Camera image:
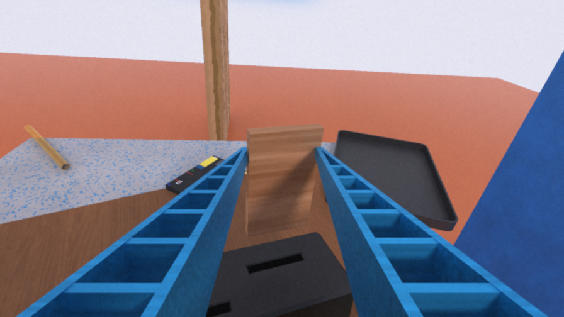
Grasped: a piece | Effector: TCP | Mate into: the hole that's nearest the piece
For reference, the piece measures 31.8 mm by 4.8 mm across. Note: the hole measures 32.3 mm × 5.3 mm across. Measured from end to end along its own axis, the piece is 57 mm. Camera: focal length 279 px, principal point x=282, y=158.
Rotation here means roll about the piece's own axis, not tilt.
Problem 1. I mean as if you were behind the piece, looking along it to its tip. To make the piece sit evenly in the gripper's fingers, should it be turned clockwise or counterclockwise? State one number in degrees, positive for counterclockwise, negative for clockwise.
-19
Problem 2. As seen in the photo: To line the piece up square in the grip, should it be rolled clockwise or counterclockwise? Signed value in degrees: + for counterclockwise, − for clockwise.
-19
